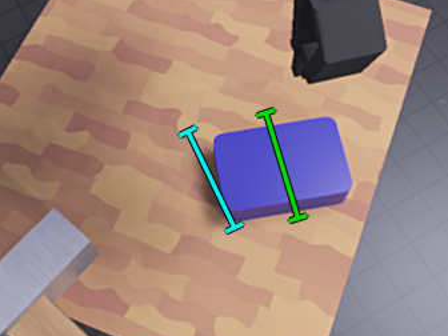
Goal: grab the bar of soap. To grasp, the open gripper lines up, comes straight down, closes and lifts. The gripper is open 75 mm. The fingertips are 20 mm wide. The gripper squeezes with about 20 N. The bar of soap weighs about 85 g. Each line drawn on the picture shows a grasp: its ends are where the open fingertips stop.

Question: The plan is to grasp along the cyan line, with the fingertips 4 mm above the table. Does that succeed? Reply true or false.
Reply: false
